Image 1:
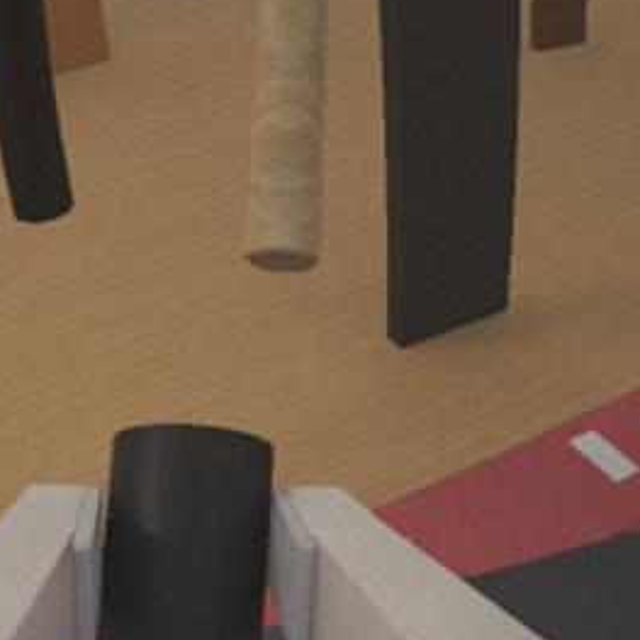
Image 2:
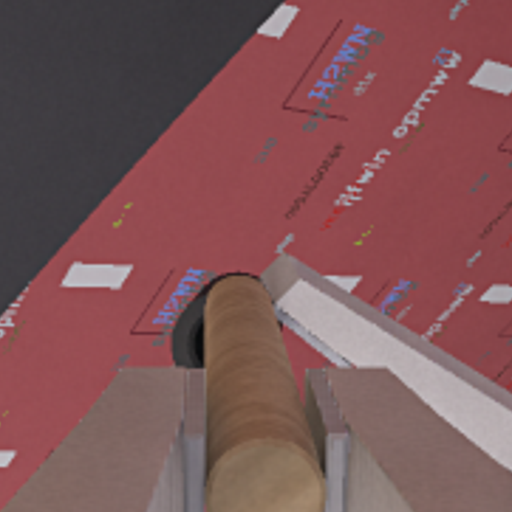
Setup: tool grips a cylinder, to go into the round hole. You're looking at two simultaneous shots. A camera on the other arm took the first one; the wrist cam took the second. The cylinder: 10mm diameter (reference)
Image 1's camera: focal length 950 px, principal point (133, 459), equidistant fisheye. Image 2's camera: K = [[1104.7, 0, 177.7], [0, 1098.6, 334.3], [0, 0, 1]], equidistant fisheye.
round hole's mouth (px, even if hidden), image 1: (193, 445)
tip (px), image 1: (282, 262)
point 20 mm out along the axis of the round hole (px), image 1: (204, 289)
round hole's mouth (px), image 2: (224, 345)
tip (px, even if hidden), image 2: (238, 306)
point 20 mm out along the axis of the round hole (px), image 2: (215, 365)
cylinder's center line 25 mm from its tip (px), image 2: (244, 344)
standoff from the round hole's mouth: 26.7 mm
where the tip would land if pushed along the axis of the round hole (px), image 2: (247, 288)
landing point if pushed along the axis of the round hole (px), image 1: (273, 459)
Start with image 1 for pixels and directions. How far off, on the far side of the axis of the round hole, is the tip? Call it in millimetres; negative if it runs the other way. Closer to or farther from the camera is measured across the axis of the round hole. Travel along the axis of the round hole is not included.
5.0
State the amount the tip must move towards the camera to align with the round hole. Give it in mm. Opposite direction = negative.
5.0
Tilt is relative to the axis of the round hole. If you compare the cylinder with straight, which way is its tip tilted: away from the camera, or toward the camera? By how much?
Away from the camera, 6 degrees
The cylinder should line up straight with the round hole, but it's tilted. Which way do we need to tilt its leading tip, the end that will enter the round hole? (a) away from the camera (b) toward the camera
b
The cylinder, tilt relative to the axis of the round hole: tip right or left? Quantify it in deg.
1 deg left
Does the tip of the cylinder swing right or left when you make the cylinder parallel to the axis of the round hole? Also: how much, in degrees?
1 deg right
